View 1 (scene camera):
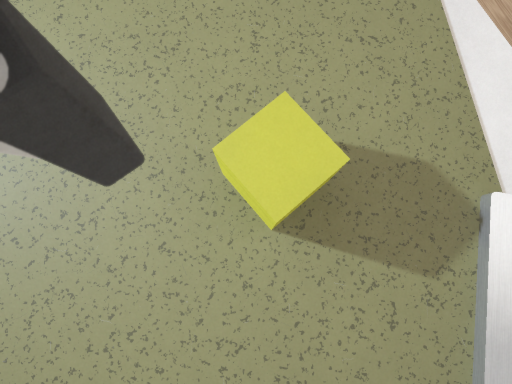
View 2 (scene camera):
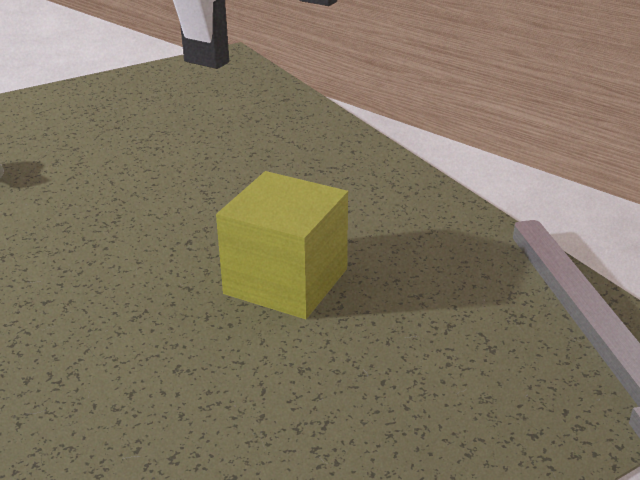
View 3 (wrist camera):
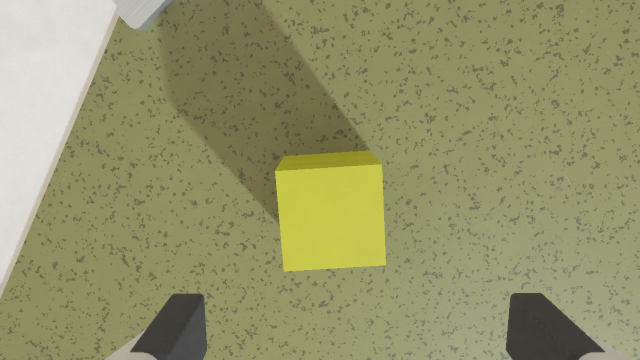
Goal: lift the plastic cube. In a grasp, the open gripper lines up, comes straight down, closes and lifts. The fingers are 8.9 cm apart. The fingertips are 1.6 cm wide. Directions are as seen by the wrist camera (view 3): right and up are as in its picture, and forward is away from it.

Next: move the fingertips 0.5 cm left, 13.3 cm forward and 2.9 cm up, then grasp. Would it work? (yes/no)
yes
